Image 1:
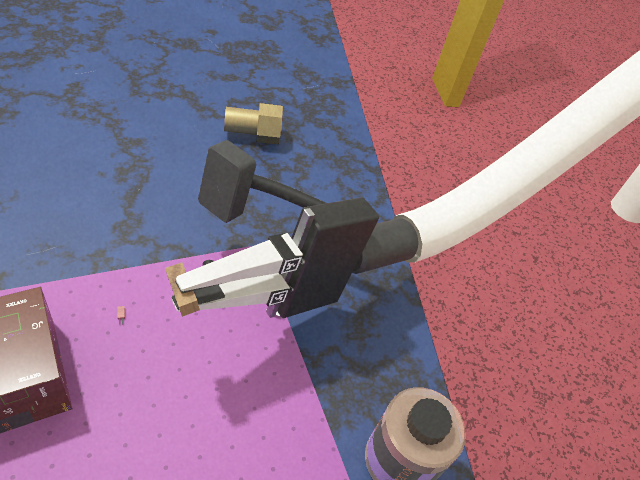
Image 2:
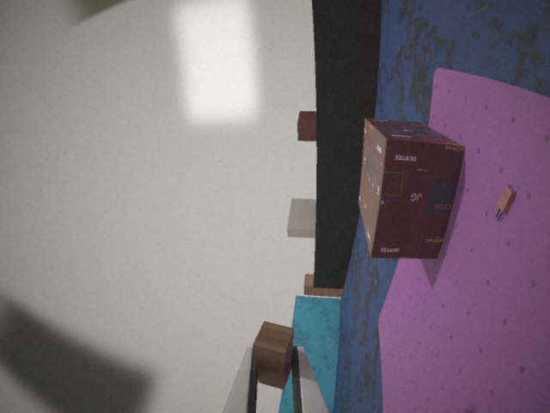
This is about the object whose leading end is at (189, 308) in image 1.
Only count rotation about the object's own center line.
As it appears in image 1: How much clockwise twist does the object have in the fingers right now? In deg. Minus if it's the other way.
-19
